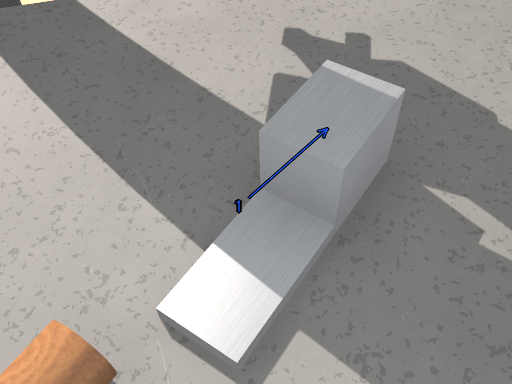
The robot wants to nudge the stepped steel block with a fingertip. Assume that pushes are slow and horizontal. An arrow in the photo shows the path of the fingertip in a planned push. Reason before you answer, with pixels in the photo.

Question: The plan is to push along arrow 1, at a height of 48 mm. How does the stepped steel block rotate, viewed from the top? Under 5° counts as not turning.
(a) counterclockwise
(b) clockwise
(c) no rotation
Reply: Center of mass: (315, 169)
Path: (249, 197) to (327, 128)
The line of the push goes through the center of mass.
That leaves almost no lever to turn it.
Answer: c
